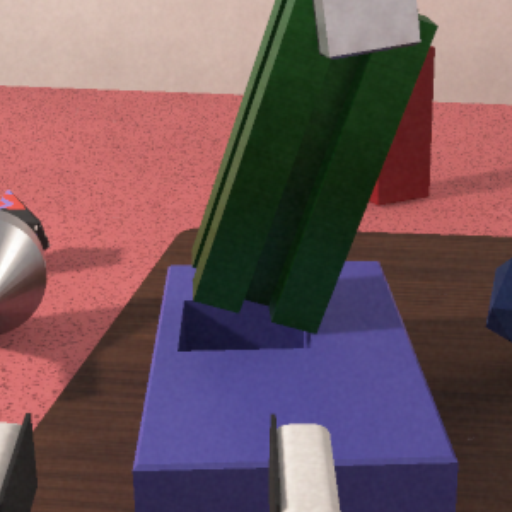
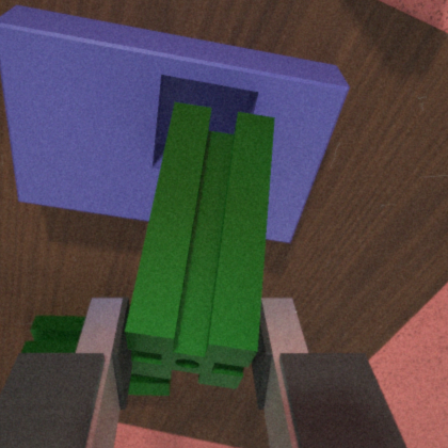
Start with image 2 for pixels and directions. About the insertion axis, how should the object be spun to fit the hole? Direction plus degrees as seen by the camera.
CW 3°
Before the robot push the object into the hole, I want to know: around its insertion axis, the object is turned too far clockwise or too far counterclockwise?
Too far counterclockwise
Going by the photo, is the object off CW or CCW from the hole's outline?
It's off 3° CCW.
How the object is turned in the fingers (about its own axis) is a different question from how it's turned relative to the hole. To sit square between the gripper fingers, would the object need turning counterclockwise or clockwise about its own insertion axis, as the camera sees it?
Counterclockwise
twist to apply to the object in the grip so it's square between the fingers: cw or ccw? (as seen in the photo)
ccw
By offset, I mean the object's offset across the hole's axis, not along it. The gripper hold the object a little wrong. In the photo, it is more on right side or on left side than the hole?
Right side
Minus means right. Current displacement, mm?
-5.5 mm
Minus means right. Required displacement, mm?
5.5 mm
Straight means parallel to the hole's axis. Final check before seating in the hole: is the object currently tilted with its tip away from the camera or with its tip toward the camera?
It is tilted with its tip 19° toward the camera.
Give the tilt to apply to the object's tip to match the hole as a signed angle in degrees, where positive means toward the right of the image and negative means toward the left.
-6°
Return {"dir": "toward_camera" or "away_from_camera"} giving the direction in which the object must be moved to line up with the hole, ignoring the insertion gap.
{"dir": "toward_camera"}
